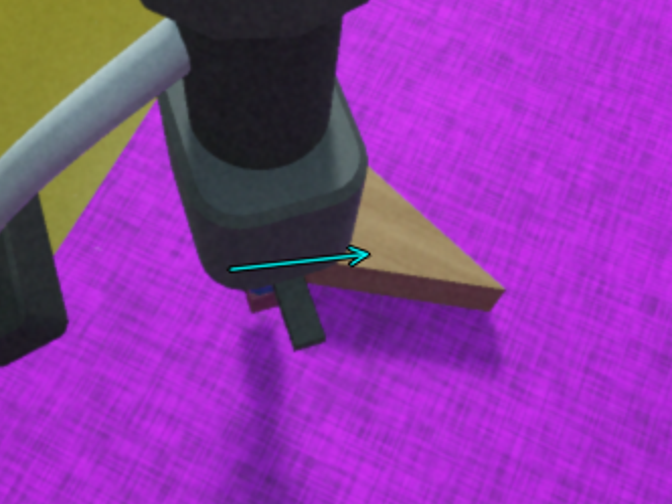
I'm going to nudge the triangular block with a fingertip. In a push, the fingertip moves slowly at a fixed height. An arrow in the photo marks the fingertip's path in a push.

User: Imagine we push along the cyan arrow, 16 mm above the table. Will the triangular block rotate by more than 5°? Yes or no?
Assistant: Yes
